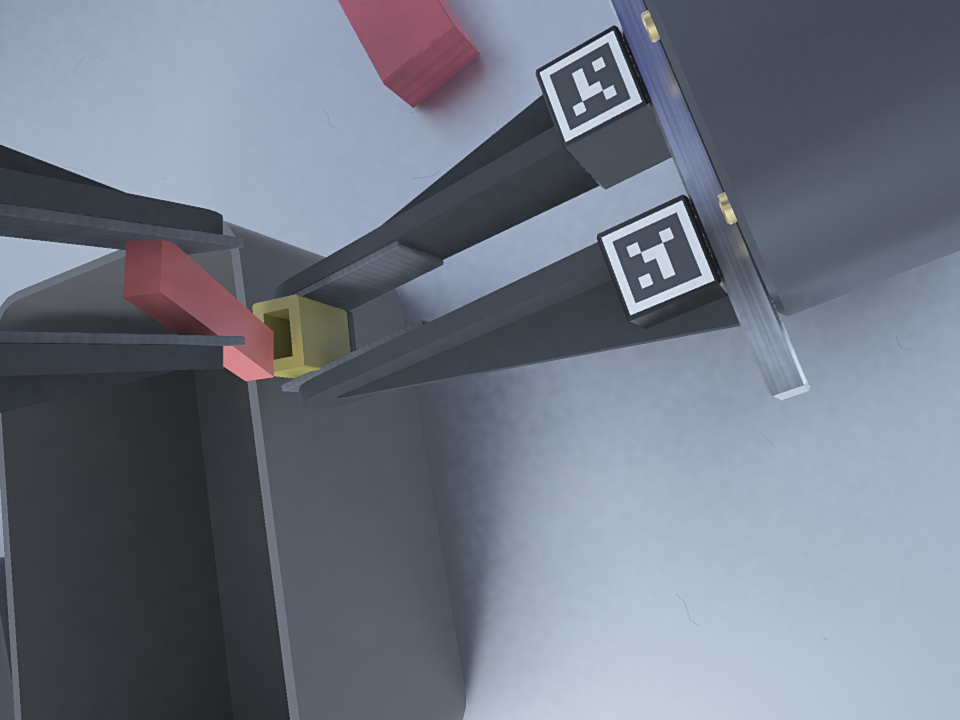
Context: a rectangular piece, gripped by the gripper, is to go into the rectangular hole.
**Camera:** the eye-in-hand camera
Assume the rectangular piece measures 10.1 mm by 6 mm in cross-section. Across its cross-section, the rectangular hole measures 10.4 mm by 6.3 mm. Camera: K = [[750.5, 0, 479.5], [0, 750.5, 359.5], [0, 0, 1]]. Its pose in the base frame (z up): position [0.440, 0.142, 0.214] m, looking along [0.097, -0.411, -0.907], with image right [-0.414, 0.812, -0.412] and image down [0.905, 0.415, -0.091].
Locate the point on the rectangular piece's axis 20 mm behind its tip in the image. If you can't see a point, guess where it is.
(213, 320)
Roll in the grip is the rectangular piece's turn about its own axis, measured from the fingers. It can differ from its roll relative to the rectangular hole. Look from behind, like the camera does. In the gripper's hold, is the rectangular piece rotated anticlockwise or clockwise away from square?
It's rotated anticlockwise by 9 degrees.
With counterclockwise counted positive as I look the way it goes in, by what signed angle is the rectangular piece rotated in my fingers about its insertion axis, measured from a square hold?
9°
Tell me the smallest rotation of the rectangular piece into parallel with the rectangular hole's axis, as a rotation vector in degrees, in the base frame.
[4, 17, -1]
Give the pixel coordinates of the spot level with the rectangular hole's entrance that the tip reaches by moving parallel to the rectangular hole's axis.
(270, 357)
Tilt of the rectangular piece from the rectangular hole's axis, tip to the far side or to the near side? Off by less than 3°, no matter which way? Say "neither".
Far side
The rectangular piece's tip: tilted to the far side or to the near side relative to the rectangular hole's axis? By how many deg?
8° to the far side
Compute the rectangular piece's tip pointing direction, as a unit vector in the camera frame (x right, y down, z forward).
[0.14, 0.32, 0.94]
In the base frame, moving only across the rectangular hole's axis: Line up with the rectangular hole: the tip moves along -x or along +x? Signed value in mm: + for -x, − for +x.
+5.2
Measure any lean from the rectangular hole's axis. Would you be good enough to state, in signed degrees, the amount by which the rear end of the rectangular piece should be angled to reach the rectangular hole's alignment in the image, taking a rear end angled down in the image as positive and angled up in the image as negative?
+15°
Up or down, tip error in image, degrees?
Down 15°
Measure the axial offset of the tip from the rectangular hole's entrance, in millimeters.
3.6
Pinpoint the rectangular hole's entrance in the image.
(277, 334)
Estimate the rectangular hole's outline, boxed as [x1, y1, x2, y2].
[263, 308, 292, 361]
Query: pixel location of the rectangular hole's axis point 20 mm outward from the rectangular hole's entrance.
(215, 321)
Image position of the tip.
(259, 356)
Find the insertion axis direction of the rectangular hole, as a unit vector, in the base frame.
[0.04, -0.08, -1.00]
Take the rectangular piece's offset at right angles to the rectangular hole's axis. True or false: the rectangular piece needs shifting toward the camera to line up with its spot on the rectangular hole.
True
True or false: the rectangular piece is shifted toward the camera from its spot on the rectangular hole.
False
